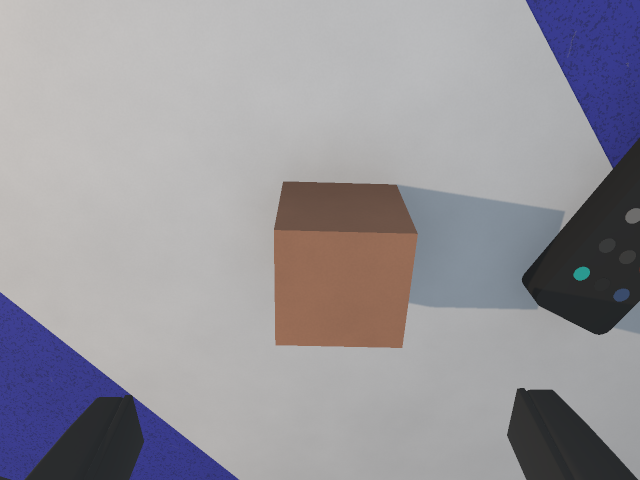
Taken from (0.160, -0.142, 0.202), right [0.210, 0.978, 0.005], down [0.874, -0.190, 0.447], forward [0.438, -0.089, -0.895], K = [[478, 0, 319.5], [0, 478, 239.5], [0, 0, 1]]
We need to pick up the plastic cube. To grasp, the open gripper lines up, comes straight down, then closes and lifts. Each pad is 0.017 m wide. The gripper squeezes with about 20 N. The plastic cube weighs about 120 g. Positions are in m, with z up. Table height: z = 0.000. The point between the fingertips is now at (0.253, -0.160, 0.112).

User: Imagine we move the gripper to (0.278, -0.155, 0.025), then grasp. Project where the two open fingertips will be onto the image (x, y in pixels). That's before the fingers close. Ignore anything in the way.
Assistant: (236, 303) and (454, 299)

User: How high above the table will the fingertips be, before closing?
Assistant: 0.025 m

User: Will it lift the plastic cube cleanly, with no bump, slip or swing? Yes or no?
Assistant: Yes

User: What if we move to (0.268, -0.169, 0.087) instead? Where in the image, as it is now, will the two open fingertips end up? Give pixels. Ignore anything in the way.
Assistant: (155, 396) and (456, 390)

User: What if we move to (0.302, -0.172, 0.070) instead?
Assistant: (194, 427) and (444, 423)

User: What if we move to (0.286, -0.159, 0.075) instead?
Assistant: (209, 404) and (479, 399)

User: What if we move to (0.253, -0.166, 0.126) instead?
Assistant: (96, 468) and (508, 461)

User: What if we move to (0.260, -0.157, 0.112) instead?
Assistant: (160, 433) and (524, 427)
